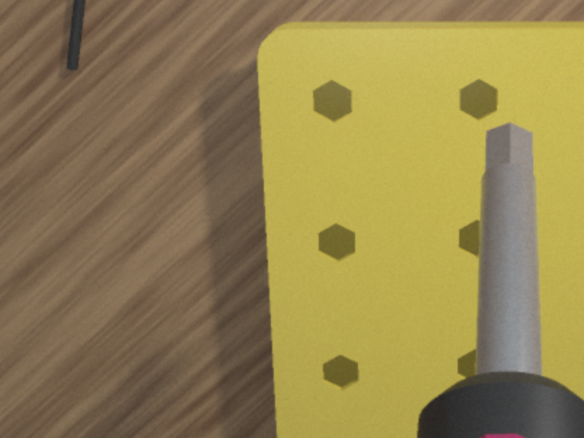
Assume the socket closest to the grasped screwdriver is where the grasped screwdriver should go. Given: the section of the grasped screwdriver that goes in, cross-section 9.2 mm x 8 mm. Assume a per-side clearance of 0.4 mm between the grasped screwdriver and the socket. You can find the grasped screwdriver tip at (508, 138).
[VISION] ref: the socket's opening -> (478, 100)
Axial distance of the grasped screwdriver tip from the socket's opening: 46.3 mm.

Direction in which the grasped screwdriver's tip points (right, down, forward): [0.03, -0.71, 0.70]
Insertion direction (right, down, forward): [-0.10, -0.24, 0.96]
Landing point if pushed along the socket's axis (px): (479, 86)

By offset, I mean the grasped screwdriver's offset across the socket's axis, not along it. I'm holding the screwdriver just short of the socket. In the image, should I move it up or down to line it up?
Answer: down

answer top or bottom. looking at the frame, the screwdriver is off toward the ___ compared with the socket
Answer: top

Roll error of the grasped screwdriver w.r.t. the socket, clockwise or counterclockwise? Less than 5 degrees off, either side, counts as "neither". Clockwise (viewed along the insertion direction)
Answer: neither

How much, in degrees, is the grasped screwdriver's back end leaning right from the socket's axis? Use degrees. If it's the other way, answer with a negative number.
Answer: -7

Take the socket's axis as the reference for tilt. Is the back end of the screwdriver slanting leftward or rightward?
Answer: It slants leftward.

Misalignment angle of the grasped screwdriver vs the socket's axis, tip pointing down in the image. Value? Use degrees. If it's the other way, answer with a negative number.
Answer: -31
